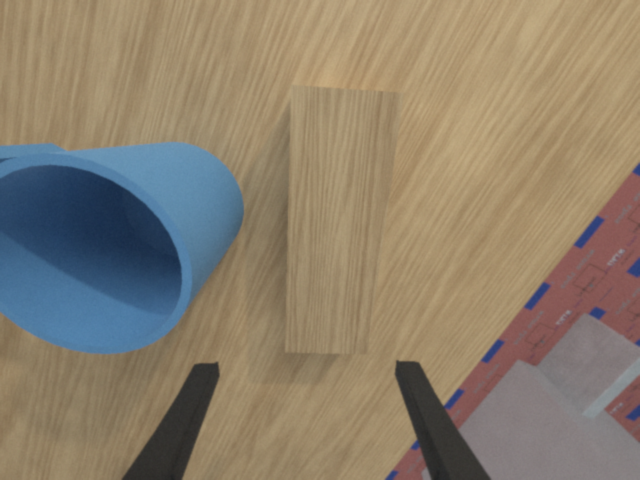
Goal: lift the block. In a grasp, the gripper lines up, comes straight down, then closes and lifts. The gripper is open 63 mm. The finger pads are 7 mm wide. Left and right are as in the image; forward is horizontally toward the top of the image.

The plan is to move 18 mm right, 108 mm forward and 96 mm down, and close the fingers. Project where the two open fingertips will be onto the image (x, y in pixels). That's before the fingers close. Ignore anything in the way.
[281, 72] and [398, 75]

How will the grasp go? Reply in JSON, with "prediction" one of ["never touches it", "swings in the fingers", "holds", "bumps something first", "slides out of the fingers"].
{"prediction": "never touches it"}
